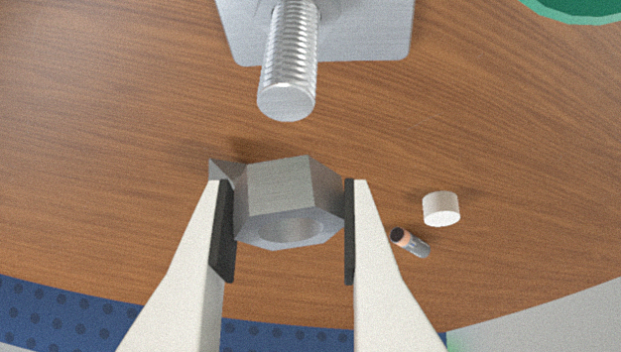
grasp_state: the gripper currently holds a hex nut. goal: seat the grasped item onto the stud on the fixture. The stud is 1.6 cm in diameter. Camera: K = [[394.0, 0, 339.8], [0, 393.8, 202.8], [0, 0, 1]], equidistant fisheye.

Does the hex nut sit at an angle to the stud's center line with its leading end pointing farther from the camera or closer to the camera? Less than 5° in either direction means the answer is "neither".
neither
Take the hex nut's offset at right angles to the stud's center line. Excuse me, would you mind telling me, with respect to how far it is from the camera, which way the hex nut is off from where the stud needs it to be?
Too far from the camera
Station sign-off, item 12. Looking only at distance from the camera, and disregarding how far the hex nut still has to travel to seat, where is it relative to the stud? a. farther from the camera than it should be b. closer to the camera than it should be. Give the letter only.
a
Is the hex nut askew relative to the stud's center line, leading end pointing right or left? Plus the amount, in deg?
8.9° left
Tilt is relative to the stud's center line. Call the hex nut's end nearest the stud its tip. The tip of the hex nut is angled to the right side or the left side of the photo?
It is angled to the left side.
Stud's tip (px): [285, 104]
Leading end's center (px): [285, 183]
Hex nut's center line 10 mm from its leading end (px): [289, 218]
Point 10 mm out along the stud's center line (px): [282, 134]
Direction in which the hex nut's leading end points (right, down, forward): [-0.15, -0.90, 0.41]
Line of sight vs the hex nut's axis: 61.9°
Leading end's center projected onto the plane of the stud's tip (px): [290, 130]
